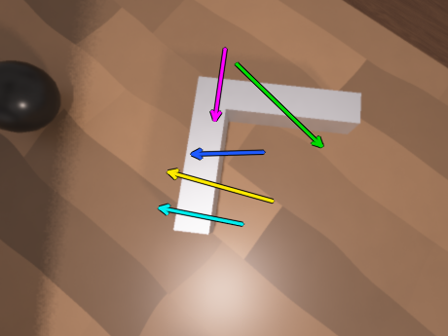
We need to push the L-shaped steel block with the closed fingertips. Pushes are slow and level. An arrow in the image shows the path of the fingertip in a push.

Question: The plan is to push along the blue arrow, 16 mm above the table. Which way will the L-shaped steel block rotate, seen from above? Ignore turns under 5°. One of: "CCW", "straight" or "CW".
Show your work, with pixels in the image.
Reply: The push goes from (263, 152) to (192, 154).
In the image, it goes mostly left.
The center of mass is at (246, 132).
The push's line passes below the center of mass.
Pushing left, below the center of mass, turns it clockwise.
Answer: CW
